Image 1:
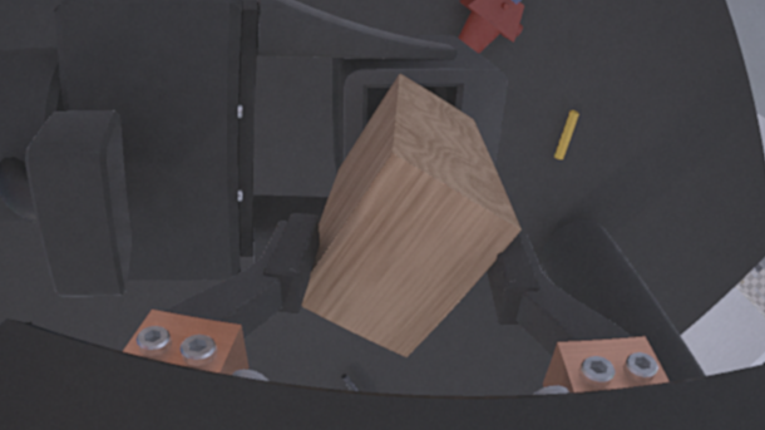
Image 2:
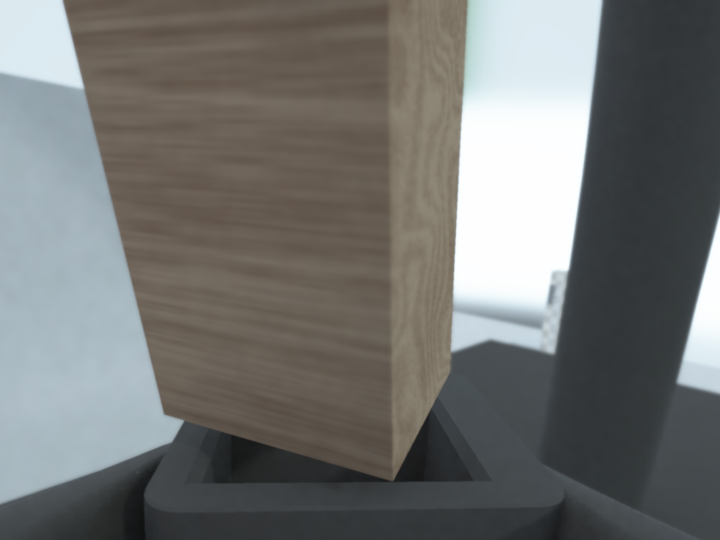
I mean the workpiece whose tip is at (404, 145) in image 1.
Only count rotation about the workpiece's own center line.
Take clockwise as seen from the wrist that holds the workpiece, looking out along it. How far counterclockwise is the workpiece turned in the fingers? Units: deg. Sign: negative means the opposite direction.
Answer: -29
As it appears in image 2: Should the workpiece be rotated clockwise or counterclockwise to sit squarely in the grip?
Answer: counterclockwise
